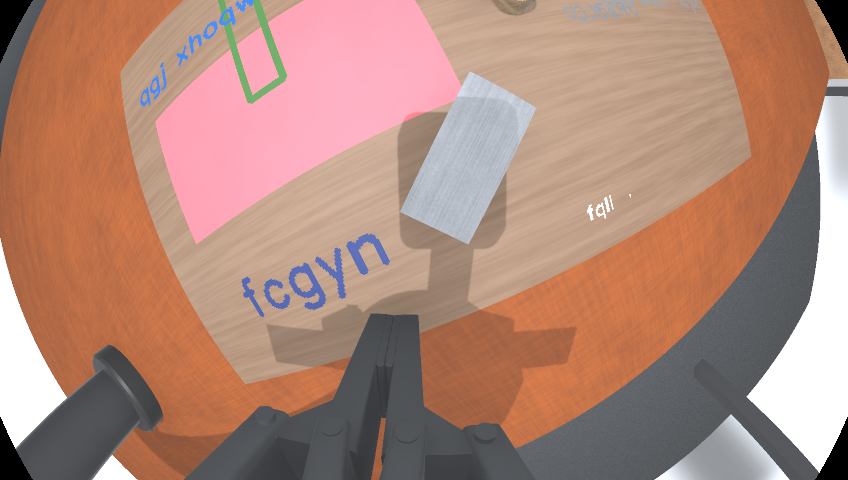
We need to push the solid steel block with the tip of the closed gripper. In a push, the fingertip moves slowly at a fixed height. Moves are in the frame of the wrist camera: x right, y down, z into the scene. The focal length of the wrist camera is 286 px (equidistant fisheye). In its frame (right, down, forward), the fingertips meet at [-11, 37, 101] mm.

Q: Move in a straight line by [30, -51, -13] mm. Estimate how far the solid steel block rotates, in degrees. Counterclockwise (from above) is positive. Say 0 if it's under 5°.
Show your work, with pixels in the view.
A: The push goes from [395, 340] to [486, 198].
In the view, it goes mostly up.
The center of mass is at [465, 158].
The push's line passes right of the center of mass.
Pushing up, right of the center of mass, turns it counterclockwise.
Answer: 30

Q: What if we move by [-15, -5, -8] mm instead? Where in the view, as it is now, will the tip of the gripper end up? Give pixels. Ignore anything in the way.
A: [349, 333]

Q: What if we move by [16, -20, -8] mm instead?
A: [440, 291]

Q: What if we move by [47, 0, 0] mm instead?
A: [519, 337]
